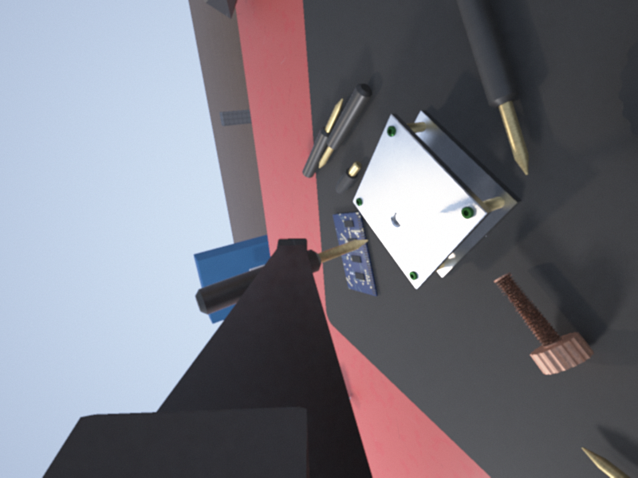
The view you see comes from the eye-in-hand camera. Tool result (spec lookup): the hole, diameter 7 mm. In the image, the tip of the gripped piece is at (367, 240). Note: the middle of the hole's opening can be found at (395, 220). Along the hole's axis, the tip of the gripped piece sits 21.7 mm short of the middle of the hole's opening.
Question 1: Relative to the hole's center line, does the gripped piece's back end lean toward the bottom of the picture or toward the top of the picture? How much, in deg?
Down, 2°
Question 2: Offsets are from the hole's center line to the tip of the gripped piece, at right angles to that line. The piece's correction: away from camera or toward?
Away from the camera.
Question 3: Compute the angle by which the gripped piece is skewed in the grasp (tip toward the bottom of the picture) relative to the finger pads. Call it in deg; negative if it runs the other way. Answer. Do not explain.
-2
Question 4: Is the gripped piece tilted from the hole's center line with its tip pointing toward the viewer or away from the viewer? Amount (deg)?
Toward, 1°
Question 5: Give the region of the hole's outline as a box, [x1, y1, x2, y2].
[391, 213, 400, 226]
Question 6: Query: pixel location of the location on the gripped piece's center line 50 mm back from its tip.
(273, 275)
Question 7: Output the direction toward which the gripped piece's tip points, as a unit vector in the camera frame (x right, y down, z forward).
[0.85, -0.29, 0.43]
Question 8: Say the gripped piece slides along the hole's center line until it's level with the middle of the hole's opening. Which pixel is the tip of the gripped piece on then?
(400, 229)
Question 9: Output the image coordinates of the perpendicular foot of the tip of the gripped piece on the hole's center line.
(362, 230)
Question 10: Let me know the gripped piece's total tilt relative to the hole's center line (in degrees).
2°
